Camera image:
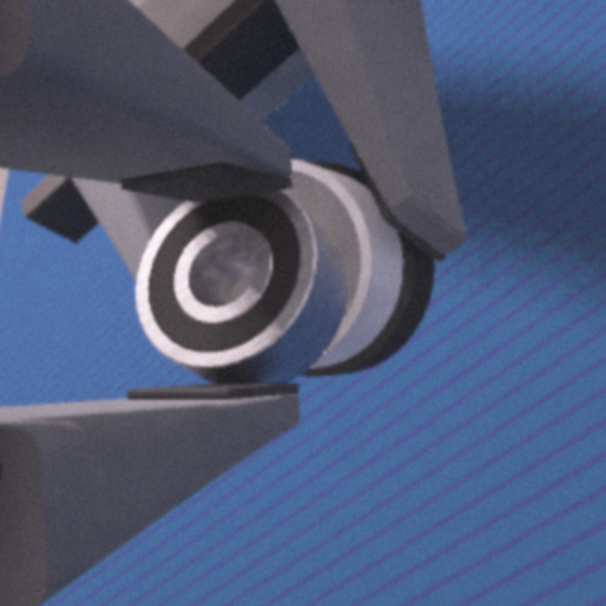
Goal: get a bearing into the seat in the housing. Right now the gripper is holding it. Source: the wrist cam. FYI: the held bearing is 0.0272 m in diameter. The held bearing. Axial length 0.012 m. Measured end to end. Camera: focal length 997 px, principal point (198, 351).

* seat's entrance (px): (271, 264)
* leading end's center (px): (258, 302)
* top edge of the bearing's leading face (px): (281, 215)
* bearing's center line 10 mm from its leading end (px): (226, 275)
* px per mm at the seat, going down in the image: 6.8
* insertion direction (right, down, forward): [0.52, -0.01, 0.85]
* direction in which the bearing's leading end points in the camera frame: [0.47, 0.31, 0.82]
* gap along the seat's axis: 4.6 mm
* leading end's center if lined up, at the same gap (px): (257, 262)
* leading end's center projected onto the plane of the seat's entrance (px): (272, 302)
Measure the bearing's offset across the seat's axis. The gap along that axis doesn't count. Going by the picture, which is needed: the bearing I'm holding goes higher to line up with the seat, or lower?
higher
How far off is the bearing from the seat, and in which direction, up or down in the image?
5.6 mm down
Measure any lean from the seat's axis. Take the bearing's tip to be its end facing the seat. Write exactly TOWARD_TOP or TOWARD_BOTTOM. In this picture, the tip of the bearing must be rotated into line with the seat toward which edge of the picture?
TOWARD_TOP
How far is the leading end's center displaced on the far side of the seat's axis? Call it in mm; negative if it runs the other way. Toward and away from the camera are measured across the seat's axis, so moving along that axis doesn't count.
-0.8
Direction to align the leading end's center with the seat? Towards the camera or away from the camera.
away
